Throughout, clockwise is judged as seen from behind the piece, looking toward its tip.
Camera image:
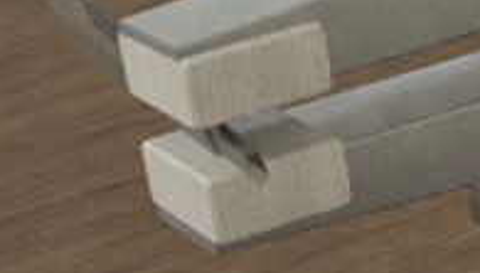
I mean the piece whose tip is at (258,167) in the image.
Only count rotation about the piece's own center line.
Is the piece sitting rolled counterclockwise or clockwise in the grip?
clockwise
